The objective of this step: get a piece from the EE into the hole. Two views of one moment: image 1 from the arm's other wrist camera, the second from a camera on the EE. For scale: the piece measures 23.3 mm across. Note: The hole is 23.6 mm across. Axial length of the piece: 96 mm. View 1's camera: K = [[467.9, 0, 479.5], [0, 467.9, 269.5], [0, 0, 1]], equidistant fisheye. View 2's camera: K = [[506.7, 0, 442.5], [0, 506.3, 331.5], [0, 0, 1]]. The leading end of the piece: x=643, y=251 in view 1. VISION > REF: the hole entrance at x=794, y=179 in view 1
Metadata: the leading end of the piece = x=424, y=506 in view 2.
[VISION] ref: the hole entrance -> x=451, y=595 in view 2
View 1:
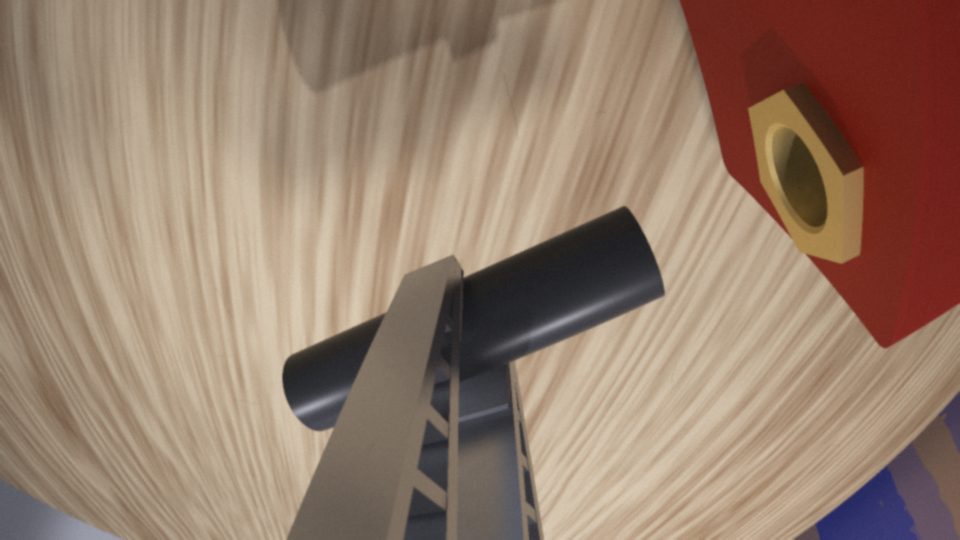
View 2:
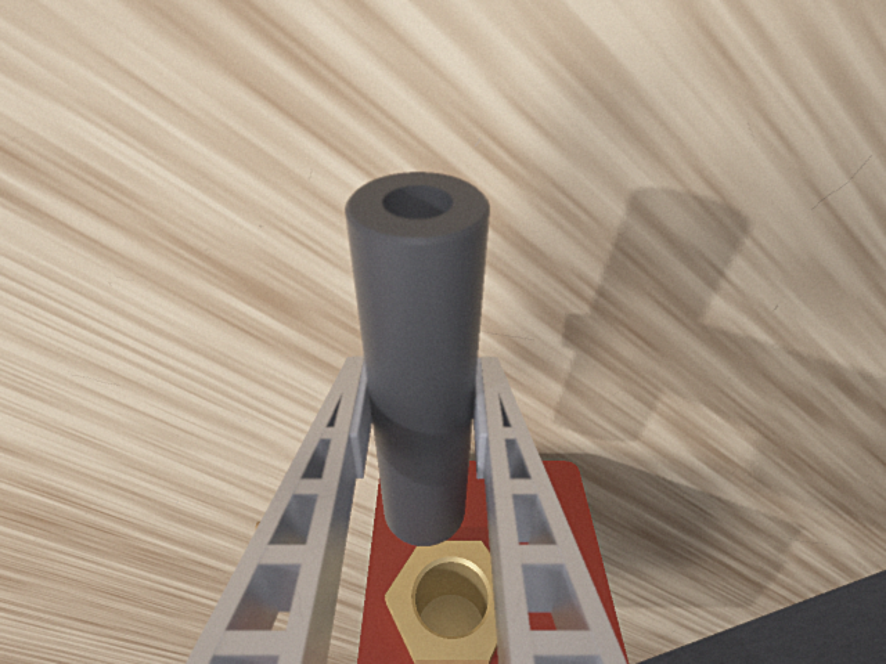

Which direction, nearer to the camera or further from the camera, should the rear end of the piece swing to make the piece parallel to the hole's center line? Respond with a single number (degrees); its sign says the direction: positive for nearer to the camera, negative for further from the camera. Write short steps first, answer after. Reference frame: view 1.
Tip at x=643, y=251
50 mm back along its center line: x=452, y=334
If it were straight, that would be at x=453, y=325
The difference has a component of 4.8 px nearer to the camera
At about 1.38 px/mm, that's 4.8 / 1.38 = 3.5 mm
Its rear end leans asin(3.5 / 50) = 4° that way, so its tip points further from the camera
Answer: -4
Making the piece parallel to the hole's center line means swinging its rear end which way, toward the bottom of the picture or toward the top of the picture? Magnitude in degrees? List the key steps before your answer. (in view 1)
Tip at x=643, y=251
50 mm back along its center line: x=452, y=334
If it were straight, that would be at x=453, y=325
The difference has a component of 8.0 px toward the bottom of the picture
At about 4.01 px/mm, that's 8.0 / 4.01 = 2.0 mm
Its rear end leans asin(2.0 / 50) = 2° that way, so its tip points toward the top of the picture
Answer: 2 degrees up
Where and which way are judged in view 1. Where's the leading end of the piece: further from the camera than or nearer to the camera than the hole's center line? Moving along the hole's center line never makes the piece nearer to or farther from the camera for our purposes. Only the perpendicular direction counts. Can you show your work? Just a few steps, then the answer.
View 1: tip at x=643, y=251, hole at x=794, y=179
View 2: tip at x=424, y=506, hole at x=451, y=595
Let g be the gap along the axis, d the offset away from view 1's camera, and s the offset downward in view 1
s ≈ 1.9 mm
In view 1 it looks 39.1 mm out along the axis: 0.9 g + 0.43 d = 39.1
In view 2 it looks -8.3 mm across the axis (right is positive): -0.65 d - 0.76 s = -8.3
Solving: g = 38.4 mm, d = 10.5 mm
Answer: Further
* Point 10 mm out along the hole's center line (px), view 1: x=758, y=194
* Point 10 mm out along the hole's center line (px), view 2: x=452, y=580
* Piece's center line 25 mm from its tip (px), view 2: x=423, y=456
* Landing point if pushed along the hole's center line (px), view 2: x=427, y=573
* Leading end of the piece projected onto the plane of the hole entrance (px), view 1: x=781, y=193
